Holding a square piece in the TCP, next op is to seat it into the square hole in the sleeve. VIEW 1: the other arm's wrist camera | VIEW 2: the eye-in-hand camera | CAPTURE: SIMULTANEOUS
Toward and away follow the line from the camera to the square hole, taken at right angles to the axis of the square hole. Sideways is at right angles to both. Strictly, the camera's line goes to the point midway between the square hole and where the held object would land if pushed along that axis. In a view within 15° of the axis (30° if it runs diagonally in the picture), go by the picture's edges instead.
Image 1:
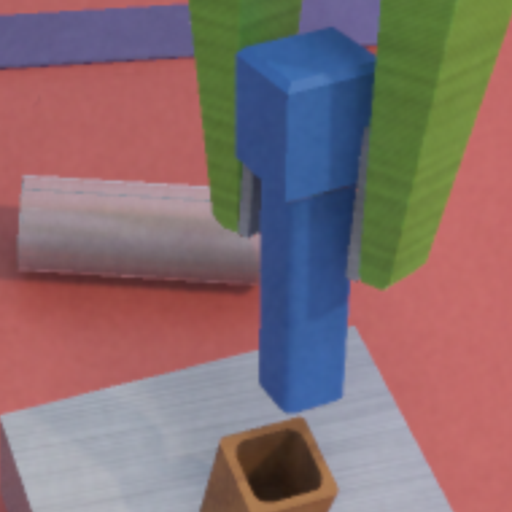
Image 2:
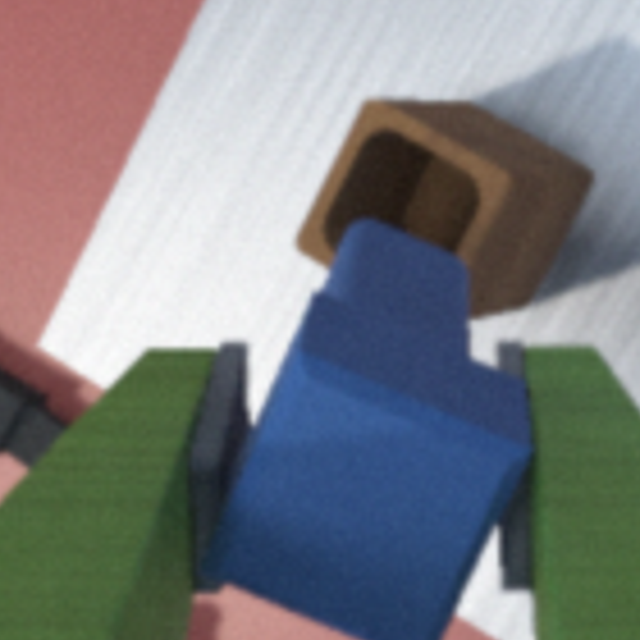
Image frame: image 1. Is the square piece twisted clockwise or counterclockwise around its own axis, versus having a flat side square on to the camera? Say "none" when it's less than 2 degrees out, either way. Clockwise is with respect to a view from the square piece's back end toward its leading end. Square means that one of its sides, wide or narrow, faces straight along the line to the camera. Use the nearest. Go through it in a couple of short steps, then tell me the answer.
Across its leading end, its midline runs from [272, 398] to [328, 382]
Square to the camera, that would run from [268, 389] to [332, 391]
So it's rolled about 29° counterclockwise
=> Counterclockwise
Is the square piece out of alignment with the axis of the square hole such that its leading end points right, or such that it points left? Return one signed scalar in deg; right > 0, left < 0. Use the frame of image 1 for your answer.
14
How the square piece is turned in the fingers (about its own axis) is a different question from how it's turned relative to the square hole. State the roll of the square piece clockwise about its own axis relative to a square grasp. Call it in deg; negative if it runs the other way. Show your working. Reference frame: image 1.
Across its leading end, its midline runs from [272, 398] to [328, 382]
Square in the fingers, that would run from [280, 405] to [319, 376]
So it's rolled about 24° clockwise
=> 24
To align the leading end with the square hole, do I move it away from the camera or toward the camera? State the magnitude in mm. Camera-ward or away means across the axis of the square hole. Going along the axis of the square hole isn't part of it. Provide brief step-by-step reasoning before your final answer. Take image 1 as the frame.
Image 1: leading end at [300, 390], square hole at [278, 465]
Image 2: leading end at [389, 295], square hole at [401, 213]
Let g be the gap along the axis, d the offset away from image 1's camera, and s the offset to the right in image 1
s ≈ -0.9 mm
In image 1 it looks 11.7 mm out along the axis: 0.52 g + 0.86 d = 11.7
In image 2 it looks 6.3 mm across the axis (down is positive): 0.96 d + 0.28 s = 6.3
Solving: g = 11.2 mm, d = 6.8 mm
=> Toward, 6.8 mm
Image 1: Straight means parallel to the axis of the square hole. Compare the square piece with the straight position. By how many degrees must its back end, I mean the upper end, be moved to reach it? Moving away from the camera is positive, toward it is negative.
-17°
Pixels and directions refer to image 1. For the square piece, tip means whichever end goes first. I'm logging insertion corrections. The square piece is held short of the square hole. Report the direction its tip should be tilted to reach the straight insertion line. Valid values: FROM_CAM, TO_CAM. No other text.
FROM_CAM
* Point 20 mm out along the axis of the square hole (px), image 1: [304, 397]
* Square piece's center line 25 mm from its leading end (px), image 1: [305, 246]
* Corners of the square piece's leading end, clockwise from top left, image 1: [258, 381], [313, 365], [343, 399], [286, 416]
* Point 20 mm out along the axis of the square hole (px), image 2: [304, 221]
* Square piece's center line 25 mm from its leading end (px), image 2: [379, 382]
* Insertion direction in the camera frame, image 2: [0.34, 0.00, 0.94]
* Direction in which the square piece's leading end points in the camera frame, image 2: [0.00, -0.17, 0.99]
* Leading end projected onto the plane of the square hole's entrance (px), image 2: [439, 287]
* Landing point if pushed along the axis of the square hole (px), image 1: [286, 428]
